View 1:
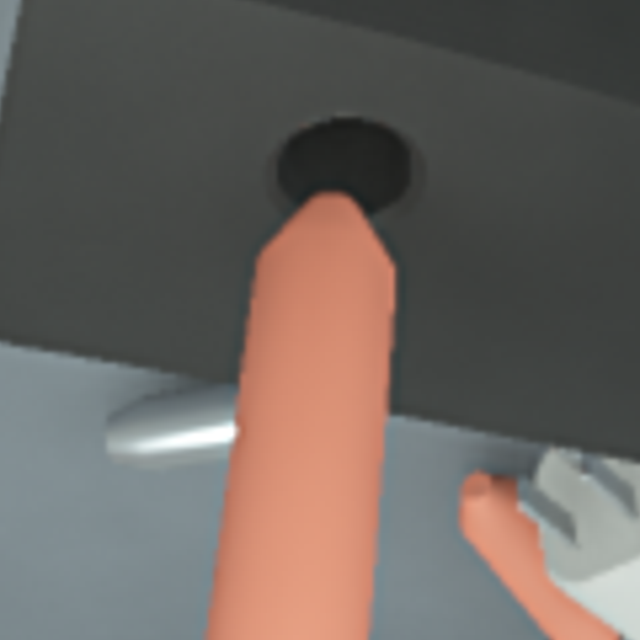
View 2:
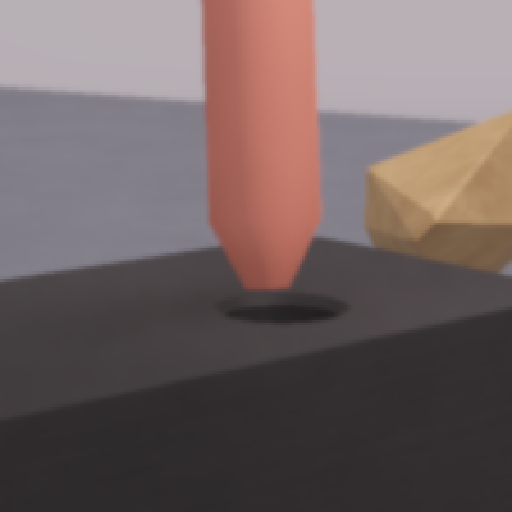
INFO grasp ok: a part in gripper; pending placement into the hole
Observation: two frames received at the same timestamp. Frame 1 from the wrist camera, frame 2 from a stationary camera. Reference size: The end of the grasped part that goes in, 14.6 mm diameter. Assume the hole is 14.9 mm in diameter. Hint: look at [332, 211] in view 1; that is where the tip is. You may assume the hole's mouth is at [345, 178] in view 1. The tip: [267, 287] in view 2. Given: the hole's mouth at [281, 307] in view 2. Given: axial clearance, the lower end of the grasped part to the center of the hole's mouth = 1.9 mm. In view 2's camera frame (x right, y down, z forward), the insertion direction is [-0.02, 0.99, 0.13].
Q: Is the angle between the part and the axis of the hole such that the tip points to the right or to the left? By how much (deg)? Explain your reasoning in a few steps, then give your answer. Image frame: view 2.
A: Tip at [267, 287]
30 mm back along its center line: [259, 56]
If it were straight, that would be at [269, 56]
The difference has a component of 10.0 px to the left
At about 7.79 px/mm, that's 10.0 / 7.79 = 1.3 mm
Its tail end leans asin(1.3 / 30) = 2° that way, so its tip points to the right
So: right, 2°

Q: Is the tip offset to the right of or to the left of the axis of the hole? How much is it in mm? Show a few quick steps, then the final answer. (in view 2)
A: Tip at [267, 287], hole at [281, 307]
Gap along the axis ≈ 1.9 mm
Pushed straight in, it lands at [267, 302]
Its miss has a component of 14.6 px to the left
Scale that way ≈ 7.77 px/mm
Offset = 14.6 / 7.77 = 1.9 mm
So: left, 1.9 mm

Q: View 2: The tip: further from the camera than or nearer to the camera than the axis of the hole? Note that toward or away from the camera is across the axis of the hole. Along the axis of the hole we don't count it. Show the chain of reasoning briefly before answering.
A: View 2: tip at [267, 287], hole at [281, 307]
View 1: tip at [332, 211], hole at [345, 178]
Let g be the gap along the axis, d the offset away from view 2's camera, and s the offset to the right in view 2
s ≈ -1.9 mm
In view 2 it looks 2.5 mm out along the axis: 0.97 g + 0.22 d = 2.5
In view 1 it looks -1.6 mm across the axis (right is positive): -0.89 d - 0.46 s = -1.6
Solving: g = 1.9 mm, d = 2.8 mm
So: further

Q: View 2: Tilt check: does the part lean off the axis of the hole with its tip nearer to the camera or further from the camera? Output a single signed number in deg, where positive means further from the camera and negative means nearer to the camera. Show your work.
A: If it were straight, the part would be seen about 78° from end-on
It's seen about 87° from end-on
Its tail end leans 87 - 78 = 9° further from the camera, so its tip points nearer to the camera
So: -9
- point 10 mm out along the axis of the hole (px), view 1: [349, 242]
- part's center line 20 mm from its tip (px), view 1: [316, 362]
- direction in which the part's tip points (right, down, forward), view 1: [0.11, -0.89, 0.45]
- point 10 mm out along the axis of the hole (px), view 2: [282, 230]
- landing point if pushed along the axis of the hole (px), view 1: [331, 199]

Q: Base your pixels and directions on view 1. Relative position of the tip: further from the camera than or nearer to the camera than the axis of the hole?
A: further

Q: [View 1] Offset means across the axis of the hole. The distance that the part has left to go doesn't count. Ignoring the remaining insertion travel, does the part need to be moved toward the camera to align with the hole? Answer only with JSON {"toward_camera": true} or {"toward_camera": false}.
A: {"toward_camera": true}

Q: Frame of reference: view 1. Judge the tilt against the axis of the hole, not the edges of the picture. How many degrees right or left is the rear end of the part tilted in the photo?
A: 7° left.

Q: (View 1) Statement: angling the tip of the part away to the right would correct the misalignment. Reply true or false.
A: false
